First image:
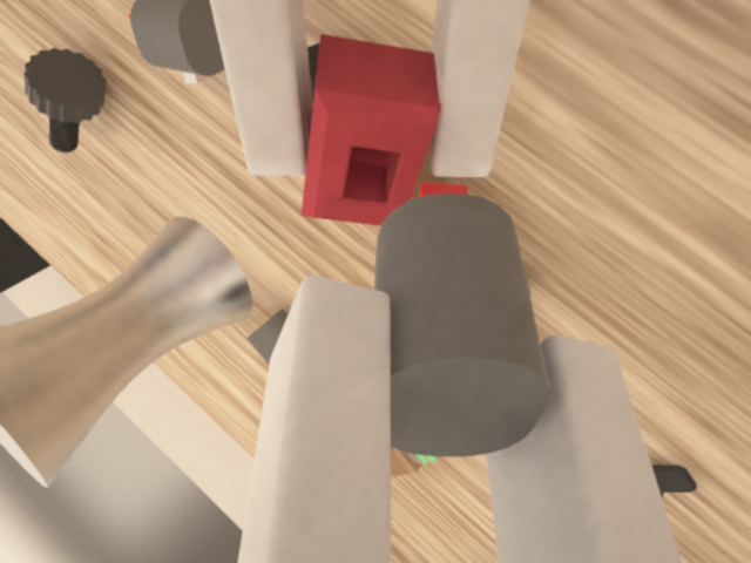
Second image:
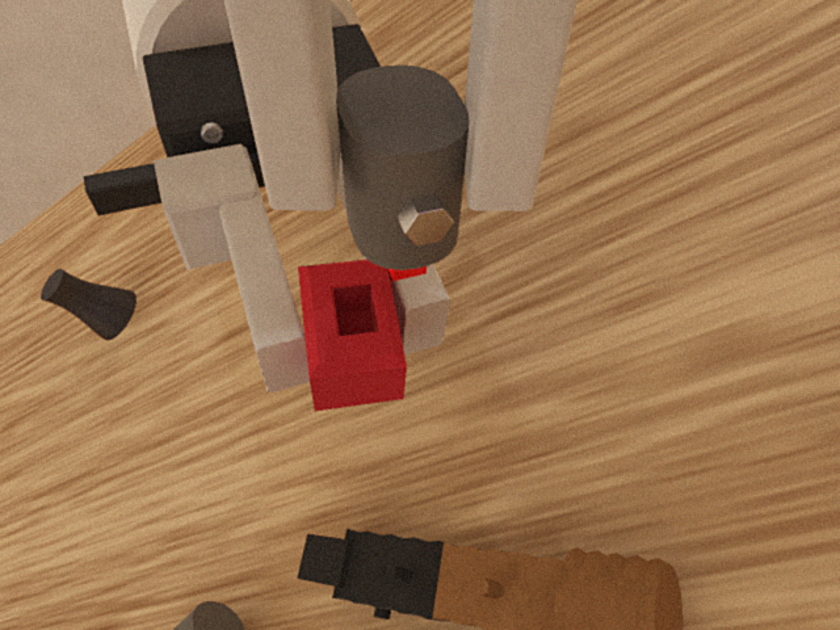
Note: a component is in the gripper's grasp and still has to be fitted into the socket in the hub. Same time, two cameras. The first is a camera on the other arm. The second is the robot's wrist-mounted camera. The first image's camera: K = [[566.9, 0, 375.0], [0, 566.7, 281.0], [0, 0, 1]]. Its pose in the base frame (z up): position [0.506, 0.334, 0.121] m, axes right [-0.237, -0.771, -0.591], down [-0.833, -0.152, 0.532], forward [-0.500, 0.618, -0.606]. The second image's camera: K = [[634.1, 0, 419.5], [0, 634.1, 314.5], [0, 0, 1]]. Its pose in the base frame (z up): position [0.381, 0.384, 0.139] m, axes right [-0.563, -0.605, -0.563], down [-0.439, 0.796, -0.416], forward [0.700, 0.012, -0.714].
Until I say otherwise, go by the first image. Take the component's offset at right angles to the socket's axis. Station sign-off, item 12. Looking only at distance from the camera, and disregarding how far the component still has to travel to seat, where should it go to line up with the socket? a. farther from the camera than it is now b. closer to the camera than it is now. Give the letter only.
a
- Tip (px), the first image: (438, 209)
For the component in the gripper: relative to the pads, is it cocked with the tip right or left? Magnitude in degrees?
0°
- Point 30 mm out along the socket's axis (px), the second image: (351, 200)
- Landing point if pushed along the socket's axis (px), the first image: (435, 167)
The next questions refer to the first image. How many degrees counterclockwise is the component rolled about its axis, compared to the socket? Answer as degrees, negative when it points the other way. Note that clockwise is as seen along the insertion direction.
7
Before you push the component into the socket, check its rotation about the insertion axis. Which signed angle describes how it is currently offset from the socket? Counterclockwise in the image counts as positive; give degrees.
+7°
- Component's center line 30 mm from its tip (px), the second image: (401, 123)
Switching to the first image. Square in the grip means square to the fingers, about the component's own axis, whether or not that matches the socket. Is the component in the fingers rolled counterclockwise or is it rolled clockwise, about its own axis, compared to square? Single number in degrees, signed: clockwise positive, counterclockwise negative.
-17
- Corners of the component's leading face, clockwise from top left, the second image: (379, 245), (409, 238), (425, 274), (393, 281)
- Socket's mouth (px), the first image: (370, 178)
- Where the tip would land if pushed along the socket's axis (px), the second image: (400, 286)
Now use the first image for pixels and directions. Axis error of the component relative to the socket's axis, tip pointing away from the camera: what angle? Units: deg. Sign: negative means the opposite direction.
5
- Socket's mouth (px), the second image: (355, 308)
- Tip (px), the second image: (401, 259)
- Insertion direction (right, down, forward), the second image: [-0.07, 0.55, 0.84]
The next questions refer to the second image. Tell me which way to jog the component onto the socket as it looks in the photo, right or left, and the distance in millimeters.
Left, 9 millimeters
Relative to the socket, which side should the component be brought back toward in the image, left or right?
Left
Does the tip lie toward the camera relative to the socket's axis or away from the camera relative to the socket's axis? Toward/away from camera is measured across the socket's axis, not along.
Away
